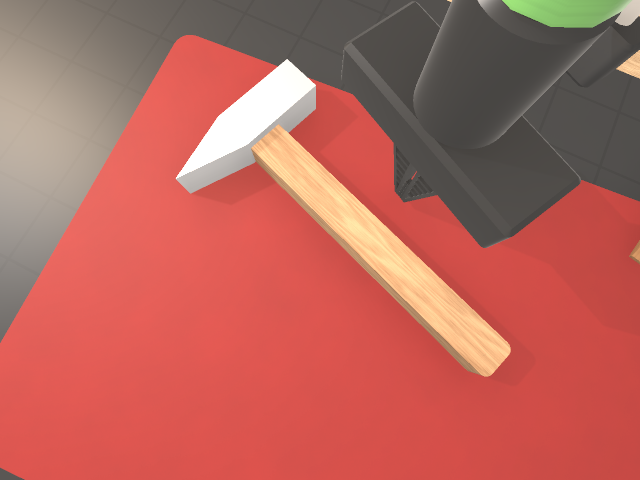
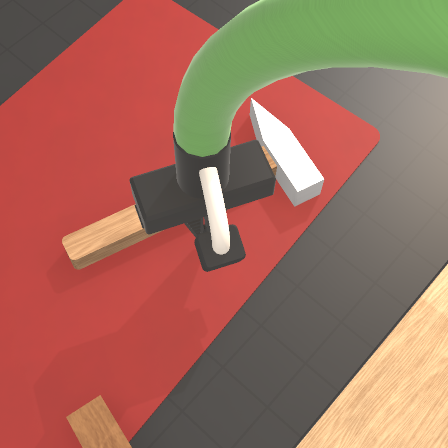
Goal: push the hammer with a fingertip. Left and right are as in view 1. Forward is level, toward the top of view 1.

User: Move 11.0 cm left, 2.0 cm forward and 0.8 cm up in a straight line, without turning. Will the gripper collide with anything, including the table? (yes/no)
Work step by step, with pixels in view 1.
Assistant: Path of the gripper's tip: (401, 194) to (254, 165)
Height above the table: 0.9 cm to 1.7 cm
After 4.6 cm, a finger hits the hammer at (346, 188).
Answer: yes
